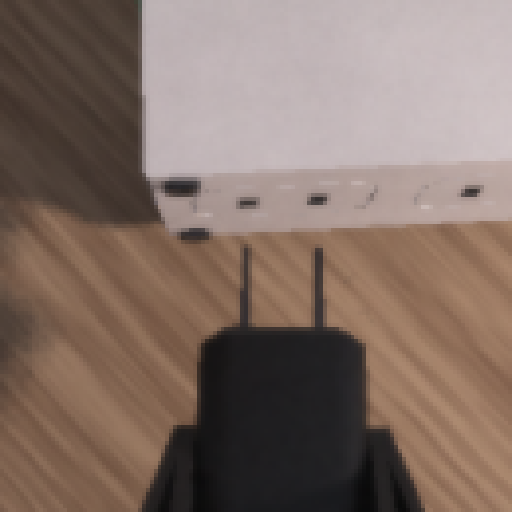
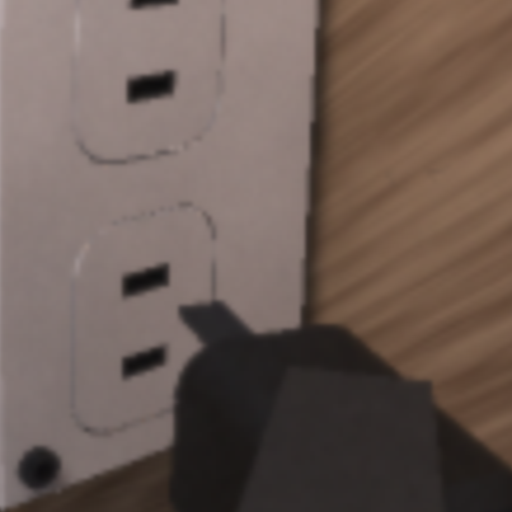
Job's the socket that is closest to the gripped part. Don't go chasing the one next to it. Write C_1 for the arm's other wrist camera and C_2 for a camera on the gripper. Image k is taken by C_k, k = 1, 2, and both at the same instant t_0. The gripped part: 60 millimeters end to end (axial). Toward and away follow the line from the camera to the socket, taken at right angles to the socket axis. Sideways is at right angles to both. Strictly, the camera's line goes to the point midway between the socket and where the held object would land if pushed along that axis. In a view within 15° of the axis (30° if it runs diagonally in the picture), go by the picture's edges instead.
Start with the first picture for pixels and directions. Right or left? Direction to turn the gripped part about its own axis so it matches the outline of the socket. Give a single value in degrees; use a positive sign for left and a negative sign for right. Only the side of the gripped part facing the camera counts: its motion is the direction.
0.0
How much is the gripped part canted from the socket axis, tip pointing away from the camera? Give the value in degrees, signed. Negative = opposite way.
20.4
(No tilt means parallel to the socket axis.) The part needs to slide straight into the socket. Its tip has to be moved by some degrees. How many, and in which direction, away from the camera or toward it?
20.4 degrees, toward the camera.
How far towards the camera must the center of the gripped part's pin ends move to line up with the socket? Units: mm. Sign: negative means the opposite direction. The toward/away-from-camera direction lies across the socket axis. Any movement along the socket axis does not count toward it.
0.5
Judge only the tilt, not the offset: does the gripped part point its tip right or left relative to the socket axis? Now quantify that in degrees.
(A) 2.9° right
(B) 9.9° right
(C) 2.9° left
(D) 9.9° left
A
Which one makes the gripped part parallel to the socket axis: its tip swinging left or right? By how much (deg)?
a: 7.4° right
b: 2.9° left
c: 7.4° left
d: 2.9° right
b
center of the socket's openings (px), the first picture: (282, 201)
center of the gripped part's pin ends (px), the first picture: (282, 254)
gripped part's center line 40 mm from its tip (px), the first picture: (281, 468)
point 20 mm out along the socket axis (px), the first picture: (289, 312)
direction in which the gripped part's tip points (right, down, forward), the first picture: [0.01, -0.83, 0.56]
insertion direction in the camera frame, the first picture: [-0.05, -0.97, 0.24]
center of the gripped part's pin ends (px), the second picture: (196, 347)
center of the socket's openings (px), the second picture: (145, 321)
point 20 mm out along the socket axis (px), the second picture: (250, 371)
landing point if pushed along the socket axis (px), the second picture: (148, 324)
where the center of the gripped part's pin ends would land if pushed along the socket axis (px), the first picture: (279, 202)
